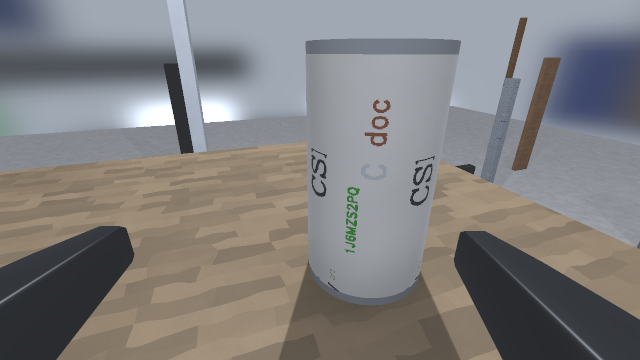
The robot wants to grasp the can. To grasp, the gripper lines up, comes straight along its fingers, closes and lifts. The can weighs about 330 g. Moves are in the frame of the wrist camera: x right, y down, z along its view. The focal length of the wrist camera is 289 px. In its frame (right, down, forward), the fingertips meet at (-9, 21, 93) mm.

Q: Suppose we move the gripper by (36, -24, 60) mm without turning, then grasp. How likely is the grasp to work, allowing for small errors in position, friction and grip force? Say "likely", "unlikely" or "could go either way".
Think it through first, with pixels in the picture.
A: Open fingertips: (271, 172) and (470, 174)
Their height above the table: 59 mm
Way in: clear.
The fingers overlap it by 32 mm from their tips.
Width at the pads: 65 mm
Once gripped, the pads press on it head-on.
Weight: about 330 g
Center of mass: (369, 169)
The pads can hold that.
Answer: likely

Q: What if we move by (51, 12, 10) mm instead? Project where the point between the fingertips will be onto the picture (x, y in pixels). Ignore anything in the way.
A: (439, 272)

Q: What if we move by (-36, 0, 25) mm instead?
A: (208, 230)

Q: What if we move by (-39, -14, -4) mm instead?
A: (164, 201)

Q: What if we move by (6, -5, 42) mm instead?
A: (314, 214)

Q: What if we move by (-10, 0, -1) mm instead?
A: (259, 244)

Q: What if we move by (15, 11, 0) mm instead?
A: (339, 277)

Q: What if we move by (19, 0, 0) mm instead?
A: (351, 244)

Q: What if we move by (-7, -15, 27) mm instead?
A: (280, 193)
